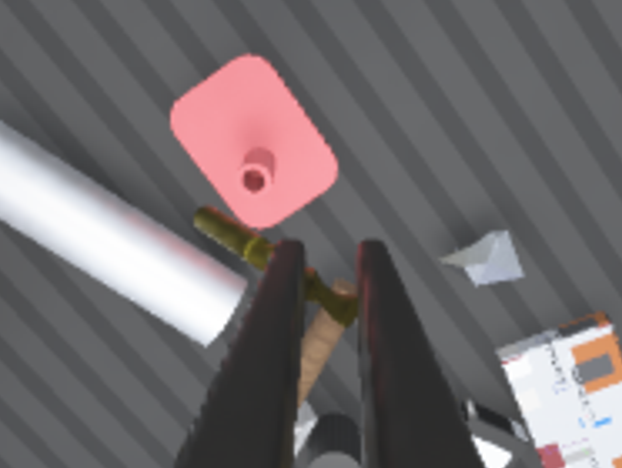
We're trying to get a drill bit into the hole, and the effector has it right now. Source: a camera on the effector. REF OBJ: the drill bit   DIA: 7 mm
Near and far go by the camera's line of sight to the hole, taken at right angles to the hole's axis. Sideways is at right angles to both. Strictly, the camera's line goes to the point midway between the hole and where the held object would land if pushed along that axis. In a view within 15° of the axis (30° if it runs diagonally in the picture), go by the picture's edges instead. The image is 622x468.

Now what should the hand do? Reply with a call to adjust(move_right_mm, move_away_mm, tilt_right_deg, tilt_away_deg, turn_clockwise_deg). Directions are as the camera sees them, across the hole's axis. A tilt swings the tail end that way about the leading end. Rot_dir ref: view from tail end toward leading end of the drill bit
adjust(8.1, -4.8, -28, 15, 0)
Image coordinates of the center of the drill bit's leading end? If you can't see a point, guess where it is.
(205, 217)
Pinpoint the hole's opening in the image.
(253, 181)
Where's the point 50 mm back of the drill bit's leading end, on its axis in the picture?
(296, 275)
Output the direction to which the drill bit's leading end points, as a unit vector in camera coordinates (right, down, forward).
[-0.52, -0.26, 0.81]
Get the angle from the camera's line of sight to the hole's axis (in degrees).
16 degrees
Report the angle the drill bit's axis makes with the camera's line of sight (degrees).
27 degrees
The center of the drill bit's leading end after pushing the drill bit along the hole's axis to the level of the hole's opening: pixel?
(222, 183)
